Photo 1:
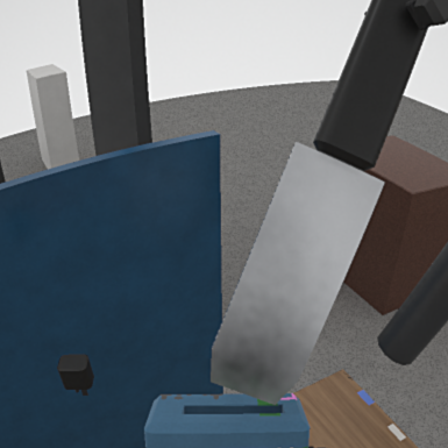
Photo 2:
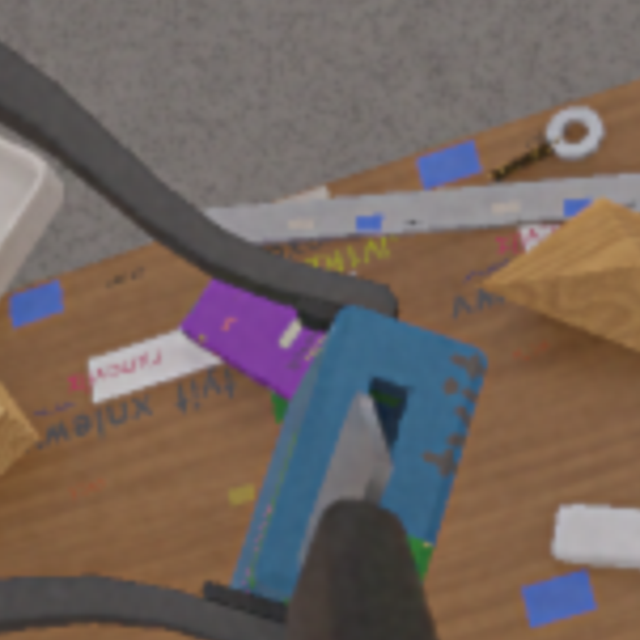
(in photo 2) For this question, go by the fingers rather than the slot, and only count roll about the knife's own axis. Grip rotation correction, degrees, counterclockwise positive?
+21°
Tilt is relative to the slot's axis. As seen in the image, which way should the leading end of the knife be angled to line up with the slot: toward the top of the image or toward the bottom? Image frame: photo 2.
bottom
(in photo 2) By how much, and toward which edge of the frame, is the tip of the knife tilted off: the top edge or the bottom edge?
21° toward the top edge
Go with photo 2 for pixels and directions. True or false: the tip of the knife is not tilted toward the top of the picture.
False
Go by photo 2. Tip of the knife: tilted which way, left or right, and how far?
7° to the right
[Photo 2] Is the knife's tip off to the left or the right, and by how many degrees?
The right, 7°
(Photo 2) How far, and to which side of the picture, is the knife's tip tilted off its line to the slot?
7° to the right
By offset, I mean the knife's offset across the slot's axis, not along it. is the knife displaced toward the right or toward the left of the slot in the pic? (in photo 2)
toward the left
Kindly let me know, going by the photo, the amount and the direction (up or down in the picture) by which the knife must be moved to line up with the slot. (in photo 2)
Up, 1 mm
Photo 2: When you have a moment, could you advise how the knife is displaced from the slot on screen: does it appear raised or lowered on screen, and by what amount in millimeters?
Lowered, 1 mm
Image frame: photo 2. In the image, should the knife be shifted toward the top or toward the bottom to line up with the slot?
Toward the top
